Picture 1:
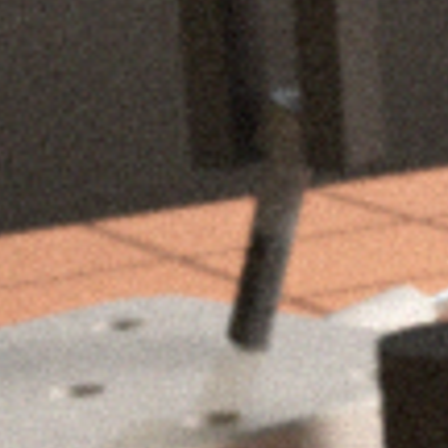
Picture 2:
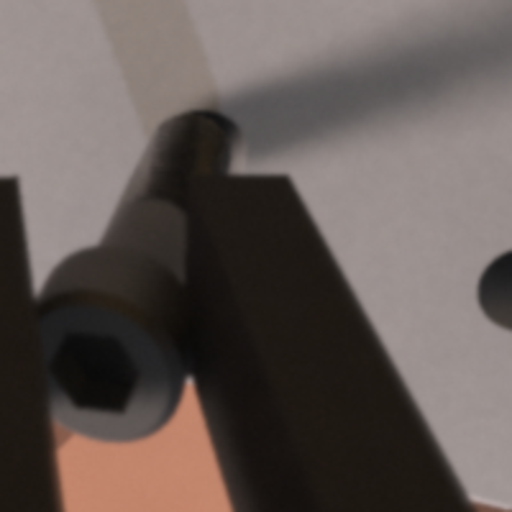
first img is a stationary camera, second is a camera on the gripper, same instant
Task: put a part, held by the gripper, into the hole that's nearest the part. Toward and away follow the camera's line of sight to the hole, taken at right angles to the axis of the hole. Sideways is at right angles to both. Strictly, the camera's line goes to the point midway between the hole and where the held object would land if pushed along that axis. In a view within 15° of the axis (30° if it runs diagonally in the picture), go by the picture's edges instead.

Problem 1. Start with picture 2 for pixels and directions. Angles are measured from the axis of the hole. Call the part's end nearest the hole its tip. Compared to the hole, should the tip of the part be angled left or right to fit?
Left.
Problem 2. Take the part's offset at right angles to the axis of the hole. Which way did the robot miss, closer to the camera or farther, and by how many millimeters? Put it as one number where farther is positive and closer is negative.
-1.0 mm
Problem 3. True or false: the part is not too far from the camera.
True
